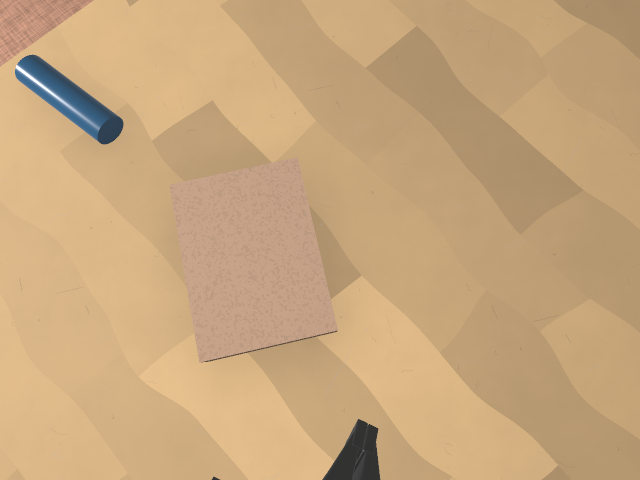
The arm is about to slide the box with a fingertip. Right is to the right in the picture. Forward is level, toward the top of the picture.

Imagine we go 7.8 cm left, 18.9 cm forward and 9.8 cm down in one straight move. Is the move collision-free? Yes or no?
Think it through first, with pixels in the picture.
Path of the gripper's tip: (361, 435) to (248, 159)
Height above the table: 12.1 cm to 2.3 cm
After 20.2 cm, a finger hits the box at (258, 191).
Answer: No
